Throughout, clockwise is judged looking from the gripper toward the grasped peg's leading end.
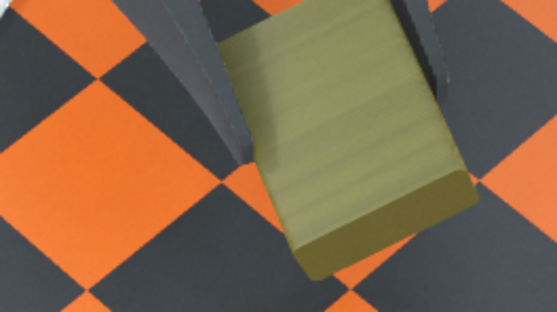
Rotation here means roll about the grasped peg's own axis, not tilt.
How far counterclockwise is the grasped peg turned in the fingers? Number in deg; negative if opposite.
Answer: -18

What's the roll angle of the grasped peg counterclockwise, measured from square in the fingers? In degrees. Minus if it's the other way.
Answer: -18
